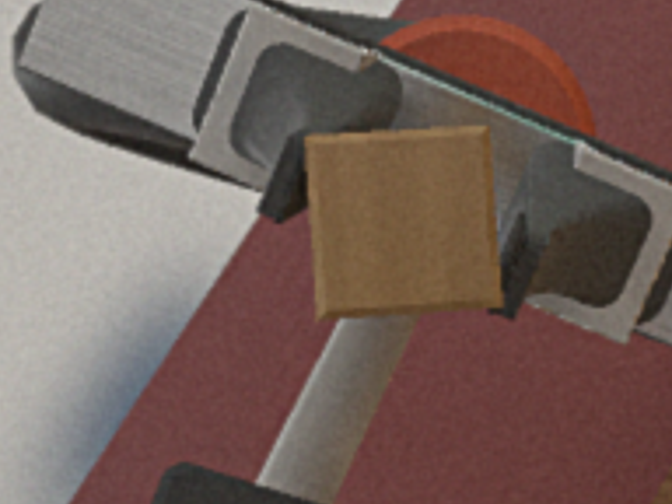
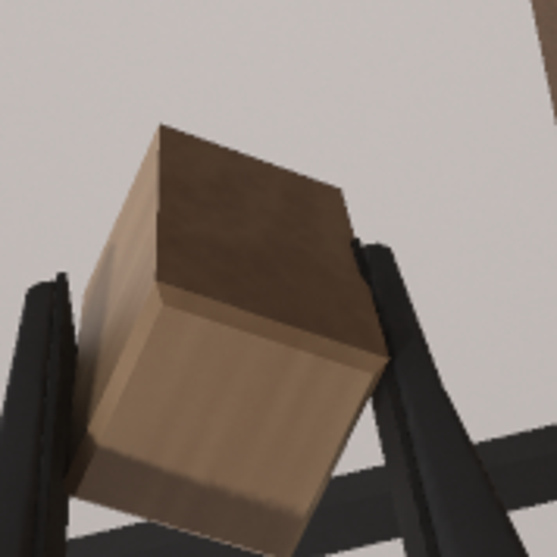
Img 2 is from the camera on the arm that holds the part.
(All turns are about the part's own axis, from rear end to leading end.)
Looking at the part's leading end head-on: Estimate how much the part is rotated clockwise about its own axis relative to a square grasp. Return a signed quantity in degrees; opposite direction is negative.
-27.2
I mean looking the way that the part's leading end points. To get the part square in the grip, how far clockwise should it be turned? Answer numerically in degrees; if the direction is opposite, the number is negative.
-27.2
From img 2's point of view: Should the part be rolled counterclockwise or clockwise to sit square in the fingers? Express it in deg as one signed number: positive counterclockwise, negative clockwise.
27.2
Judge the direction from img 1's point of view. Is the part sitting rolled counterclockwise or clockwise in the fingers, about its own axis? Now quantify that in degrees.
27.2° counterclockwise
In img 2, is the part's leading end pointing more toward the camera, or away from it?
Away
